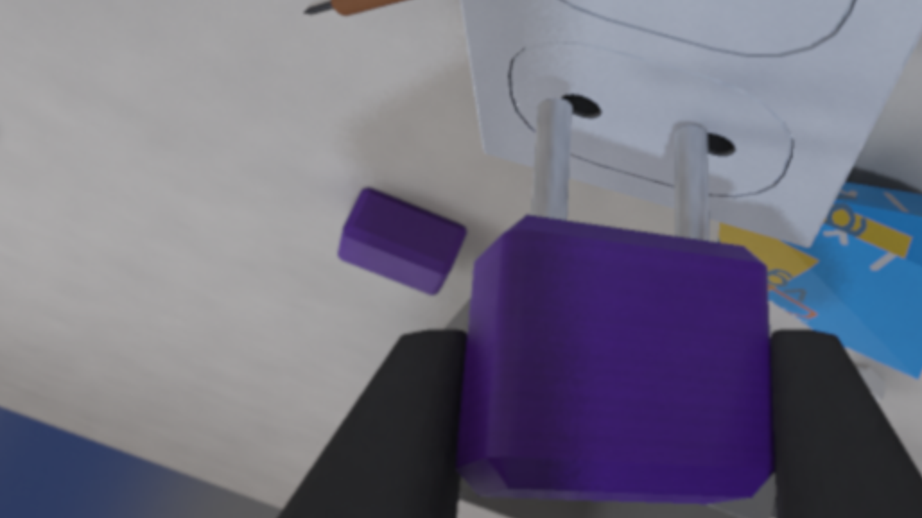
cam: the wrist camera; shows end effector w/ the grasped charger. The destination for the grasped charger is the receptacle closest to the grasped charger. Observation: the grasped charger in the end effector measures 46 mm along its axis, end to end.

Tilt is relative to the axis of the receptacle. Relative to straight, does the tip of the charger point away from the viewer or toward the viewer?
toward
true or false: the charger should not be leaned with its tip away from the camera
false
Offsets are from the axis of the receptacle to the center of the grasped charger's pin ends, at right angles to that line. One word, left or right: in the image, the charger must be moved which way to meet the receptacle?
right
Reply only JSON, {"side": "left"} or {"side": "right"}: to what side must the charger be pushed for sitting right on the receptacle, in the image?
{"side": "right"}
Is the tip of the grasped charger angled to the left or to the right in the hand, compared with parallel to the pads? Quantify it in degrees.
0°
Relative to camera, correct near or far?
Far
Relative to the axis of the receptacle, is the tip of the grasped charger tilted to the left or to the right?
Left
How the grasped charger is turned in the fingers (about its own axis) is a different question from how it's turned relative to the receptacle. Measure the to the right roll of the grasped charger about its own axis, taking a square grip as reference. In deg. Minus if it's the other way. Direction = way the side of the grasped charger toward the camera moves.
25
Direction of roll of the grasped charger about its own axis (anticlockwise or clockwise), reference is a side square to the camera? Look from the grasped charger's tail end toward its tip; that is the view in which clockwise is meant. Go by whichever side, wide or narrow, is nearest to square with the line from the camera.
Clockwise
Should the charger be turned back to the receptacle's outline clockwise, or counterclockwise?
counterclockwise
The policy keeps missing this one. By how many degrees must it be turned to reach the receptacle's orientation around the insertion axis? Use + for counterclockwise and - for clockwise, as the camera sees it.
21°
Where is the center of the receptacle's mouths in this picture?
(647, 125)
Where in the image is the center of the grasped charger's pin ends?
(625, 117)
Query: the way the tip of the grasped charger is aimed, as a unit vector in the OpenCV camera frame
[0.00, -0.90, 0.44]
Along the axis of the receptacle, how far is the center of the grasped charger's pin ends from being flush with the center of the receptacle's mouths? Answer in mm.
3 mm
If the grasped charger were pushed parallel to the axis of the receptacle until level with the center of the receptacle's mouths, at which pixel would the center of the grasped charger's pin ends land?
(632, 95)
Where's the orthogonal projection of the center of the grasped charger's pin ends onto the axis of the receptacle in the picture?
(640, 146)
